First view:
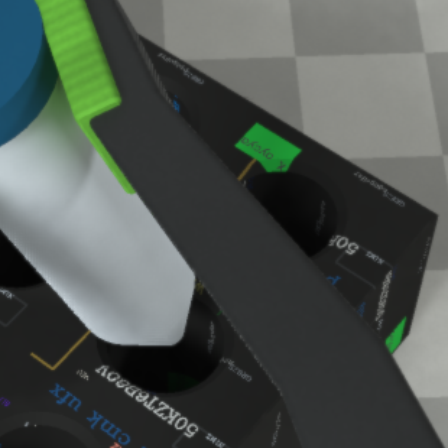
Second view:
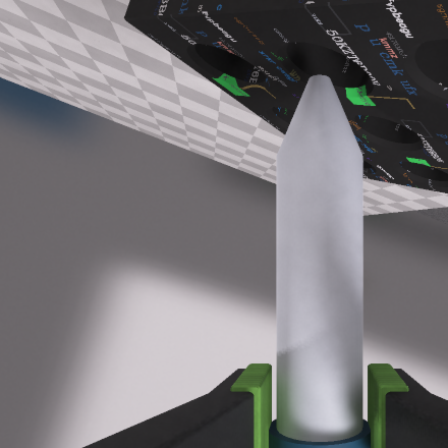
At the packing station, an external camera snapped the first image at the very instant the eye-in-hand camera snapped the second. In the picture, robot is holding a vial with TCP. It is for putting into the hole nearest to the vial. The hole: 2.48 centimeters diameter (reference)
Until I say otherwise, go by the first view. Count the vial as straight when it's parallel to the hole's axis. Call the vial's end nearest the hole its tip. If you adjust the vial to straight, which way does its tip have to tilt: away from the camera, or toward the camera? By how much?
Toward the camera, 6.2 degrees
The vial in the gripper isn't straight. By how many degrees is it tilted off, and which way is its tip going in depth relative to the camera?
6.2°, tip away from the camera
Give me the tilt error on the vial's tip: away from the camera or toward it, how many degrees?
Away from the camera, 6.2°
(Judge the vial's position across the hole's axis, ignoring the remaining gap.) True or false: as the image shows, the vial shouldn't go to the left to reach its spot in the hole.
False
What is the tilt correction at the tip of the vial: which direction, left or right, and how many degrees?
Left, 18.0°
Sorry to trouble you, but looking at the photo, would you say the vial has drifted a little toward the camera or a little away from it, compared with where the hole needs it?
toward
